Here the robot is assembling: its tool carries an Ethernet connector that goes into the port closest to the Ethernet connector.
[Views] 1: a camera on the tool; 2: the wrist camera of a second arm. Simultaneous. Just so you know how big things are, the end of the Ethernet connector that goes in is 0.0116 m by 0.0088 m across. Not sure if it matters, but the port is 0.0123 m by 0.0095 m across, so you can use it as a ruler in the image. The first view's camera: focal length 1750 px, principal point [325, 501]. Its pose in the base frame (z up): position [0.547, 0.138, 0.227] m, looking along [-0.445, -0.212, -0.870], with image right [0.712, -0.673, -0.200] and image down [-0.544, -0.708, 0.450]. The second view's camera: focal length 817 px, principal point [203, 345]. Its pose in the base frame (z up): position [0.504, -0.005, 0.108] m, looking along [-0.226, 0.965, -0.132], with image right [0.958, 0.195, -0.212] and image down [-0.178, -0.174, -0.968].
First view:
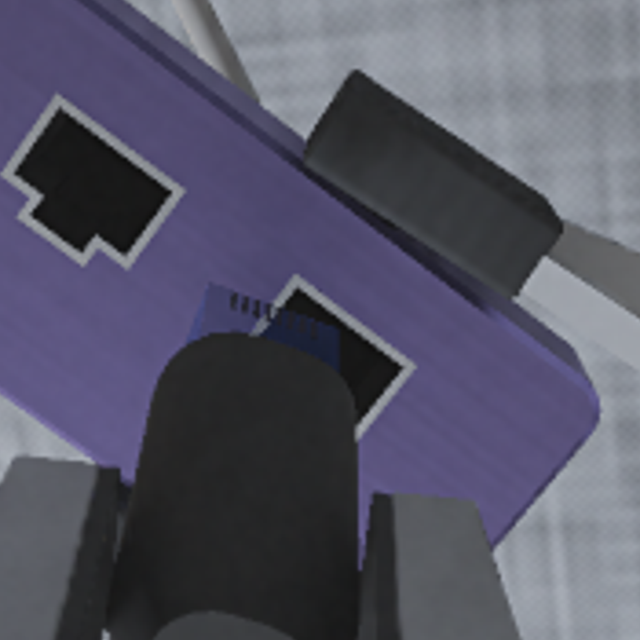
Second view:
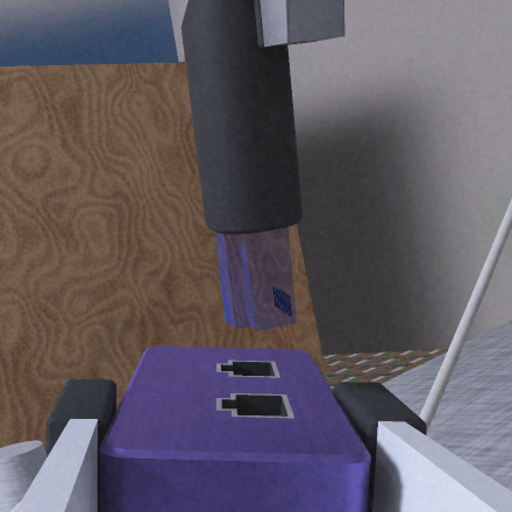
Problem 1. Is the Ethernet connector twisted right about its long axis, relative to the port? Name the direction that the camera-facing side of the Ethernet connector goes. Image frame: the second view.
yes

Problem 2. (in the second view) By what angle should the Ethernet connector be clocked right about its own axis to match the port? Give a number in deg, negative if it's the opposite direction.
-16

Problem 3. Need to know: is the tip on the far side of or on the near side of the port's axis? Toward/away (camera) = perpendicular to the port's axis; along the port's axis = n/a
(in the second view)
far side

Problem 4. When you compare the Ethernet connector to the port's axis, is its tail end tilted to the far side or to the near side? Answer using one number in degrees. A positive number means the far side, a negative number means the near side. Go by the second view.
-8

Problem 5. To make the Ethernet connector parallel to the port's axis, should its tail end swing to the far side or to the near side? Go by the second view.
far side

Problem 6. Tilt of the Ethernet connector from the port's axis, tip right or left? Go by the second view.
right
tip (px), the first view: [260, 338]
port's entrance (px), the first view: [326, 358]
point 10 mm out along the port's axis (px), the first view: [324, 384]
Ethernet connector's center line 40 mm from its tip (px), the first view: [236, 589]
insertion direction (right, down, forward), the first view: [0.02, -0.31, 0.95]
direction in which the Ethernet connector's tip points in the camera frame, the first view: [0.01, -0.49, 0.87]
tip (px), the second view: [263, 318]
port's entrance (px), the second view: [260, 405]
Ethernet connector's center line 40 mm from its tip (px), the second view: [235, 49]
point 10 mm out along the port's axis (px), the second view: [263, 340]
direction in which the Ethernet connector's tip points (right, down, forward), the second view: [0.12, 0.94, 0.31]
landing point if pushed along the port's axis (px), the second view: [260, 394]
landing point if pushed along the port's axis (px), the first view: [268, 308]

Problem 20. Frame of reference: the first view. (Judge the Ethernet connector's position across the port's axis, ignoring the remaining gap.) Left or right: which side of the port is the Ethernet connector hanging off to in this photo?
left

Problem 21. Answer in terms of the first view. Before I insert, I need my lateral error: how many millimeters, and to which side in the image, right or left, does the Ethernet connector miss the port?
5 mm, left

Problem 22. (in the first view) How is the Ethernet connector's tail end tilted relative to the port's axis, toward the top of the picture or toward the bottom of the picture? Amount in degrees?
down, 11°

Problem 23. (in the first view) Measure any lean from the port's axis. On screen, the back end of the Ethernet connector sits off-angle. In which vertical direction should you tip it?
Up
